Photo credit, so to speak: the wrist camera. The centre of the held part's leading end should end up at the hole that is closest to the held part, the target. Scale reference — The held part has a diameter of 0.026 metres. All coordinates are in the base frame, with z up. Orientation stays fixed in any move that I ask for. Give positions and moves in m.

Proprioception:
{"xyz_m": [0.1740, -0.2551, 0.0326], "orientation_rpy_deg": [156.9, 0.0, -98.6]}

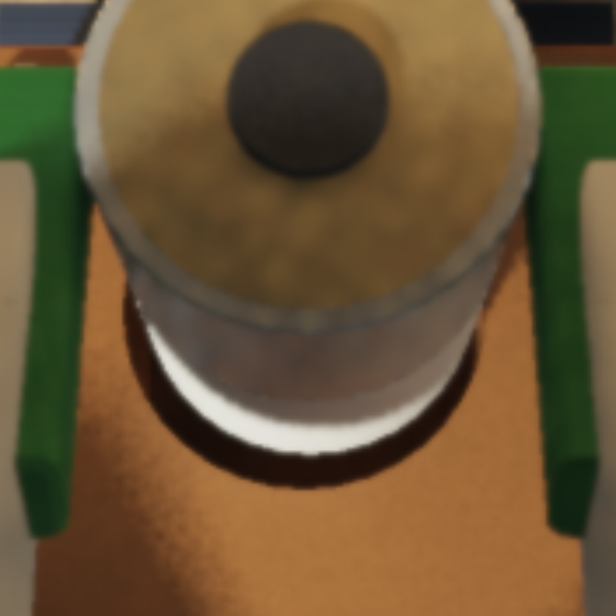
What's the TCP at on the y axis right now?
-0.2551
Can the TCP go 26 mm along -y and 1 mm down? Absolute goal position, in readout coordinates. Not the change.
[0.1740, -0.2811, 0.0316]
